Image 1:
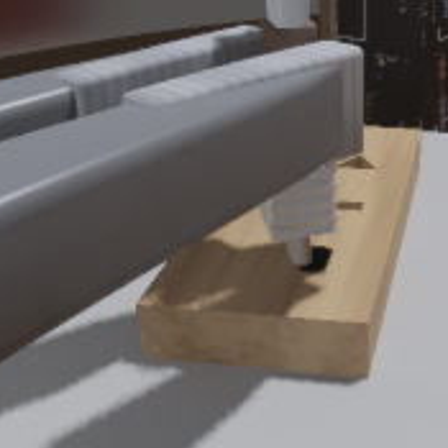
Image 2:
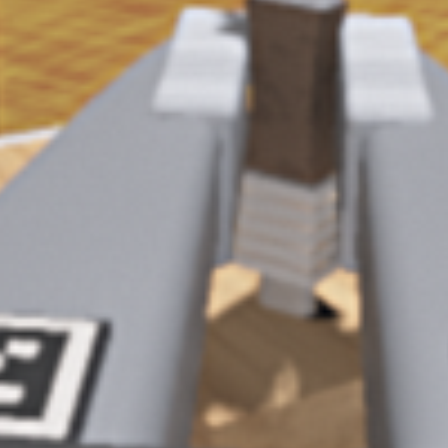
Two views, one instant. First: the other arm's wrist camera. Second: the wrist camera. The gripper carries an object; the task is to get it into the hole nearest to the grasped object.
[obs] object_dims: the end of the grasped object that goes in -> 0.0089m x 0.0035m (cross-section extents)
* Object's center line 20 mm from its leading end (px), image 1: (294, 156)
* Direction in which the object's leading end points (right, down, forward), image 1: [0.03, 0.83, 0.56]
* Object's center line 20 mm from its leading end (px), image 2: (290, 175)
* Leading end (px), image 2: (286, 306)

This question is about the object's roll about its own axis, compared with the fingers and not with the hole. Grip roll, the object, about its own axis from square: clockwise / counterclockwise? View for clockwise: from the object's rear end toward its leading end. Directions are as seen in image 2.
Clockwise
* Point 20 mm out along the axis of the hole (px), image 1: (312, 159)

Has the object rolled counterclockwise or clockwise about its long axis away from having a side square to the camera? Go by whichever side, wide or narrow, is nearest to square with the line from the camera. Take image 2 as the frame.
Clockwise

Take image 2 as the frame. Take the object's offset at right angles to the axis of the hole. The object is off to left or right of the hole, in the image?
Left
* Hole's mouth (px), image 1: (315, 258)
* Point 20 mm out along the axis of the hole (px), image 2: (314, 173)

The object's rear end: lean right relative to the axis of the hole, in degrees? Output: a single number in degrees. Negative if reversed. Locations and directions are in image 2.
0
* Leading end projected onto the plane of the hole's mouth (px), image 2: (286, 307)
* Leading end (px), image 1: (298, 255)

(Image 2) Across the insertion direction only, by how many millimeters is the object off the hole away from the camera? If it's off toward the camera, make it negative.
-1.4 mm

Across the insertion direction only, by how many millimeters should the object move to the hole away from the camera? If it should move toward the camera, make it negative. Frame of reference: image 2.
+1.4 mm
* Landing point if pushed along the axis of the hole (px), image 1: (298, 255)
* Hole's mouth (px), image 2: (308, 303)

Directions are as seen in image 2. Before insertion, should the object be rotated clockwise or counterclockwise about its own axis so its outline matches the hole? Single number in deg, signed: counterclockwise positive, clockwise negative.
-25

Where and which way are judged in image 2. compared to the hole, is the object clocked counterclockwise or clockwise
counterclockwise
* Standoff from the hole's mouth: 0.2 mm
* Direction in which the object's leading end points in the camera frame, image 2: [-0.04, 0.95, 0.32]
